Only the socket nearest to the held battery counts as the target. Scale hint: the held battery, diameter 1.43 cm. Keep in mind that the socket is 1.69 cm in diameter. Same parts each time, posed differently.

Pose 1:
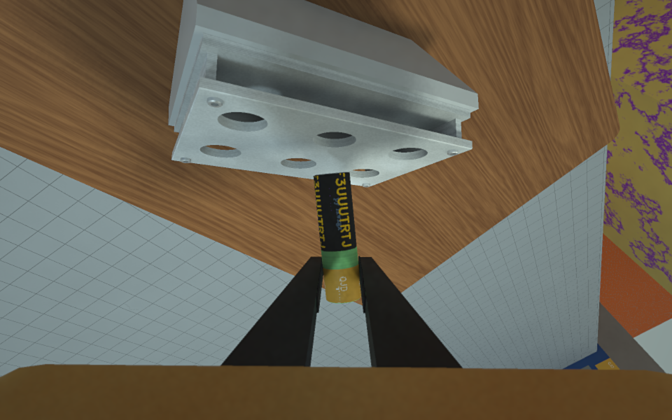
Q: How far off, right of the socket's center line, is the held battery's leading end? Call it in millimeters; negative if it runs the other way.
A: -1.1
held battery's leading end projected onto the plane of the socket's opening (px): (331, 142)

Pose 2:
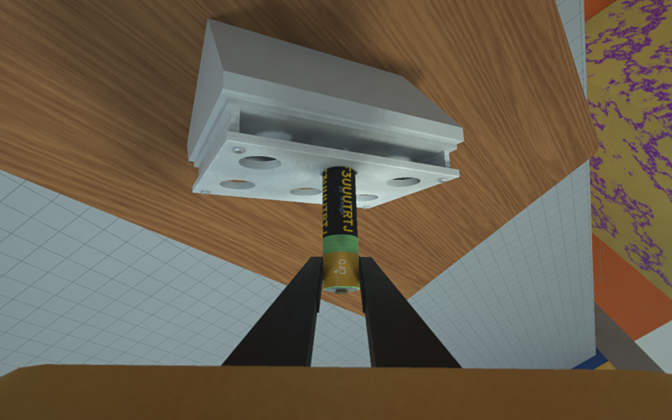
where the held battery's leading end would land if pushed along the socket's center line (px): (338, 170)

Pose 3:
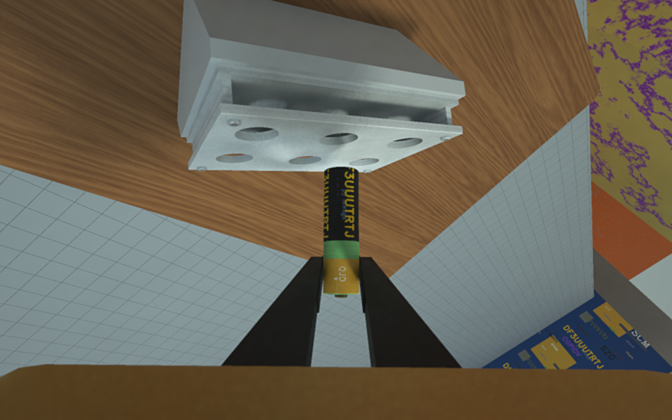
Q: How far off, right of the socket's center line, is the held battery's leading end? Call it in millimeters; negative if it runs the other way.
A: -0.2
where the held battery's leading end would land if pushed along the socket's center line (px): (337, 137)

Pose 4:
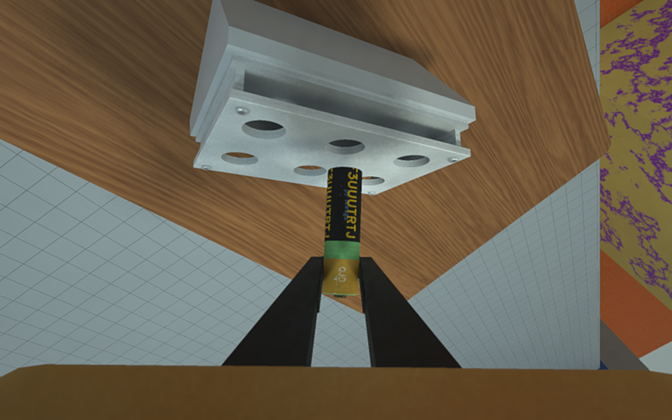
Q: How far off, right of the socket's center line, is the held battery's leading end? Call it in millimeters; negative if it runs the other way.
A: 0.0
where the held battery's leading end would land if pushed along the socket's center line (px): (345, 145)

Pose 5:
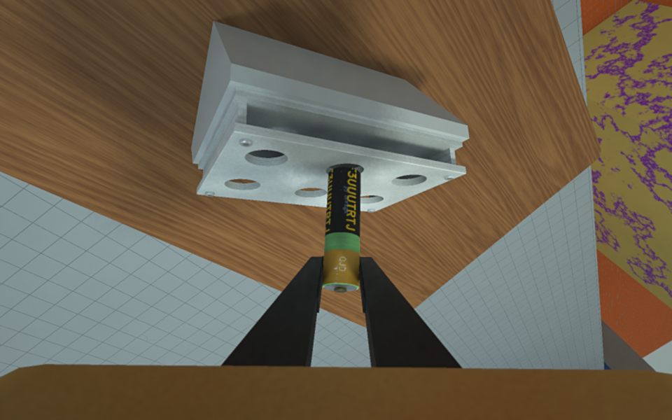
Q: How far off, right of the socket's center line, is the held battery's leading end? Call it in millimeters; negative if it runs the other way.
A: -0.1
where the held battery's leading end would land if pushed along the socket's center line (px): (344, 170)

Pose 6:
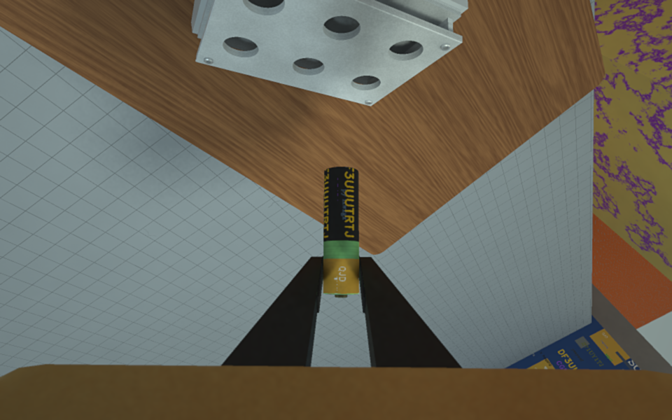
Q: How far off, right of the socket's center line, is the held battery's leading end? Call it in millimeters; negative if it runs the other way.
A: 0.0
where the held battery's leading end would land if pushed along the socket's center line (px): (341, 28)

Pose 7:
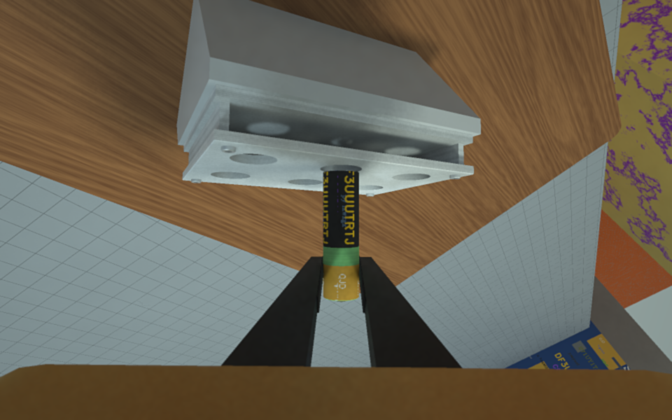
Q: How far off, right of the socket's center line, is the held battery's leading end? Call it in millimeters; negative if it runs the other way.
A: 0.0
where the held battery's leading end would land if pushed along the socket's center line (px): (341, 168)

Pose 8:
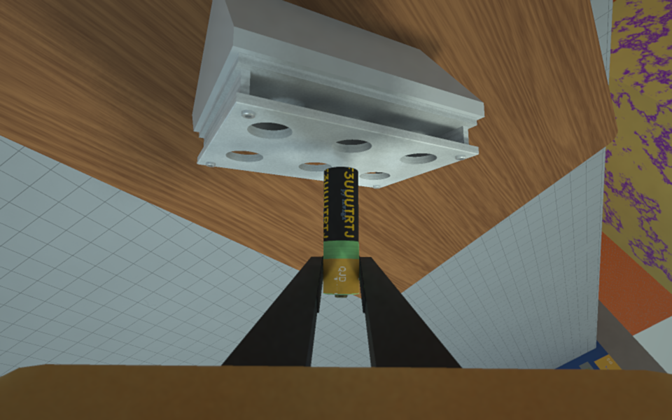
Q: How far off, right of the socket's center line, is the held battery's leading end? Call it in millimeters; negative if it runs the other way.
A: -4.5
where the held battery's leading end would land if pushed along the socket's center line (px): (341, 146)
